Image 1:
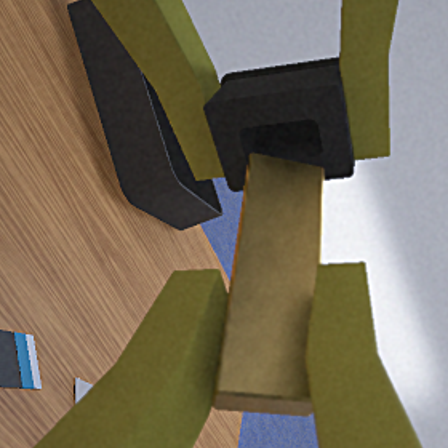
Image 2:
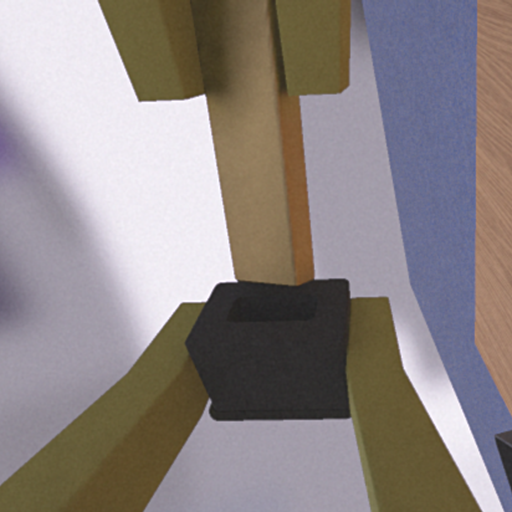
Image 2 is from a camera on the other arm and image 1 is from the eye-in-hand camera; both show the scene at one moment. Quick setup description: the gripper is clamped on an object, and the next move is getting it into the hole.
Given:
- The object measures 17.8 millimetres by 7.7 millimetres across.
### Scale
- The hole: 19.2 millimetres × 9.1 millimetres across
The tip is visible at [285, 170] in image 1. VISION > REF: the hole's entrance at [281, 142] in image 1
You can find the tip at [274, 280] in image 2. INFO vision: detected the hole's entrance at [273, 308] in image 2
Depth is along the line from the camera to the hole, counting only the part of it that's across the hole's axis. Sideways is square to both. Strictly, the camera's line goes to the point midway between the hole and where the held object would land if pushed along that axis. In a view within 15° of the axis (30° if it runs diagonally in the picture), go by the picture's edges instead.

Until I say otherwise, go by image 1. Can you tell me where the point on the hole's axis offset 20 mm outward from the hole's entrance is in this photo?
[266, 175]
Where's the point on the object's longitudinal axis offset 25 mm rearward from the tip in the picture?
[278, 250]
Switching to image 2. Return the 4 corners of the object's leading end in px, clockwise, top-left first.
[236, 281], [255, 274], [313, 279], [296, 287]
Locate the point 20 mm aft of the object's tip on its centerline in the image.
[263, 187]
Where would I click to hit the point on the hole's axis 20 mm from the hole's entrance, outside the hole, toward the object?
[253, 223]
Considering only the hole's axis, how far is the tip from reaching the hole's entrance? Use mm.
3.3 mm
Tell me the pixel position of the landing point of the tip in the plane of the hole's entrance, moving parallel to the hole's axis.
[277, 292]
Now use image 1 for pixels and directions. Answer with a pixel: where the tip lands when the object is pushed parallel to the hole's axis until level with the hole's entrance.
[287, 165]
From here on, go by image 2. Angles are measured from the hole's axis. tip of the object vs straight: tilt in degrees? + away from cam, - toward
-18°
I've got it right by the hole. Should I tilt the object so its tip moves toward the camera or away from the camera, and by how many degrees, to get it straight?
Tip away from the camera, 18°
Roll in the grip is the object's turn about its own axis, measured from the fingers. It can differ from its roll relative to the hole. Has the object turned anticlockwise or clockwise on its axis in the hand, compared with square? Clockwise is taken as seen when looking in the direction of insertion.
clockwise
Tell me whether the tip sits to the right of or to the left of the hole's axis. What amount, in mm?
1.7 mm right
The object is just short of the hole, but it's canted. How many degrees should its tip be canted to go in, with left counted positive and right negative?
-6°
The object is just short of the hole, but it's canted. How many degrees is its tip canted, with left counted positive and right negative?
+6°
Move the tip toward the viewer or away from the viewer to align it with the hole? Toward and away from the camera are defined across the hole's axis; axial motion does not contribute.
toward
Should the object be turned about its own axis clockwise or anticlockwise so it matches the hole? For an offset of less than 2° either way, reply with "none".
anticlockwise
